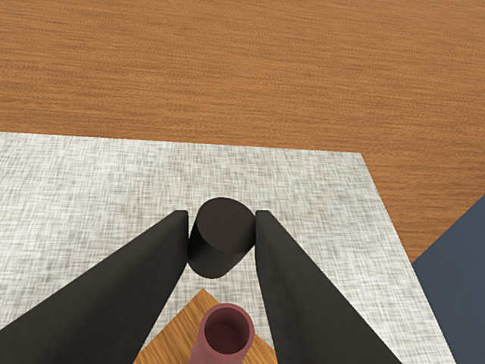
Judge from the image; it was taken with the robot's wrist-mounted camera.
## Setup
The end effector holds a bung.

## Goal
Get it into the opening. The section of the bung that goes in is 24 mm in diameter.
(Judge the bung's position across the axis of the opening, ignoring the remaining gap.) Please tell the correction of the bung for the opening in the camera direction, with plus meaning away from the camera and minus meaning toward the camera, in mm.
-6.7 mm

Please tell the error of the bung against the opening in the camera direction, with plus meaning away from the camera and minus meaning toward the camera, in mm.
+6.7 mm

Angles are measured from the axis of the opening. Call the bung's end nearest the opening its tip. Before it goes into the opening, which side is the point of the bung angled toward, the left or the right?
It's angled toward the left.

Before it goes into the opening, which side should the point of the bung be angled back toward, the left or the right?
It should be angled back toward the right.

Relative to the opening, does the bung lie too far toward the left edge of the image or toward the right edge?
It lies too far toward the left edge.
